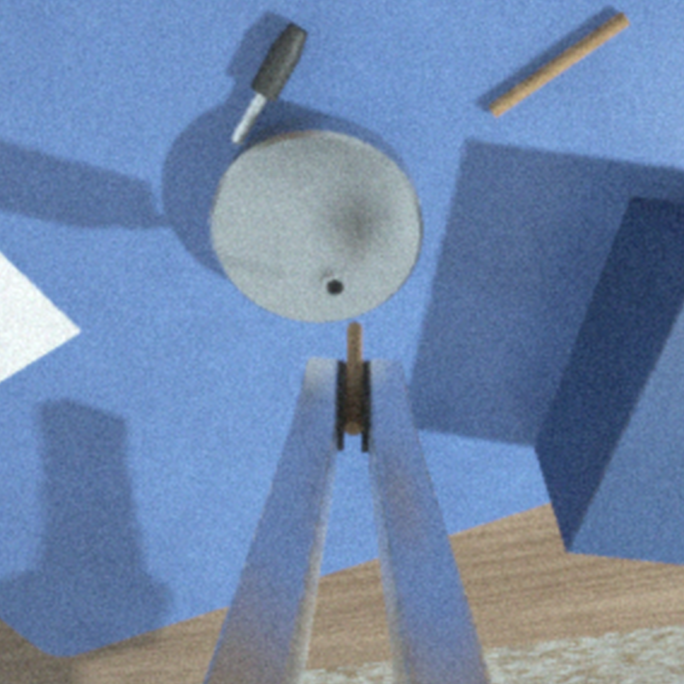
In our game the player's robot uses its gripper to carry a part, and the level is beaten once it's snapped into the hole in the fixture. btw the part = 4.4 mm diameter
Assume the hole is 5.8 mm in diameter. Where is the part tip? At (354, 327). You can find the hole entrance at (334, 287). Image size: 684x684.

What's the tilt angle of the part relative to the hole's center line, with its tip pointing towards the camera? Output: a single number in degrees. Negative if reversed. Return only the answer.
0.0
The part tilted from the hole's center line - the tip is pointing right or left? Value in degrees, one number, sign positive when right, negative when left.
0.0
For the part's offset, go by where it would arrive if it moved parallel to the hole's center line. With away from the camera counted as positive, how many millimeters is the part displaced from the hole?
2.9 mm
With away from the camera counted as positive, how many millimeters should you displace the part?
-2.9 mm
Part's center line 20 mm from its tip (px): (354, 369)
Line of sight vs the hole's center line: 31.4°
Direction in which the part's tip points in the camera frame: [0.02, -0.51, 0.86]
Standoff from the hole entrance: 17.9 mm
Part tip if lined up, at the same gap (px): (332, 318)
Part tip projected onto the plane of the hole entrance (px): (355, 296)
